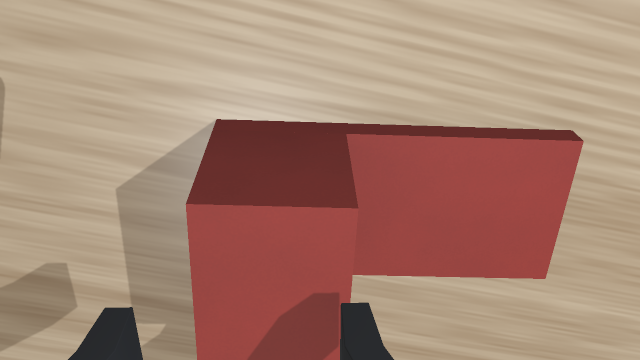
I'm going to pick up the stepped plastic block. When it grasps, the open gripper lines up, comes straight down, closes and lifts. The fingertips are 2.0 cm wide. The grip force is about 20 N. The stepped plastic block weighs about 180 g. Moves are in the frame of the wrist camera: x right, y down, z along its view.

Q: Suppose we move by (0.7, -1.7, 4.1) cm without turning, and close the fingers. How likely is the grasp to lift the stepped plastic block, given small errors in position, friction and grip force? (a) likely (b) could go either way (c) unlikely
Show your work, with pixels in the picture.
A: Open fingertips: (198, 253) and (357, 250)
Their height above the table: 2.7 cm
Way in: clear.
The fingers overlap it by 3.3 cm from their tips.
Width at the pads: 4.5 cm
Once gripped, the pads press on it head-on.
Weight: about 180 g
Center of mass: (319, 229), 1.7 cm horizontally from the middle of where it's gripped
The pads can hold that.
Answer: a

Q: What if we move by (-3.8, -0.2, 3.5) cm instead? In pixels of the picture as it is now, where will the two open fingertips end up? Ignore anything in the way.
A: (56, 300) and (221, 297)

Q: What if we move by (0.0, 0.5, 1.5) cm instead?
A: (154, 339) and (338, 336)
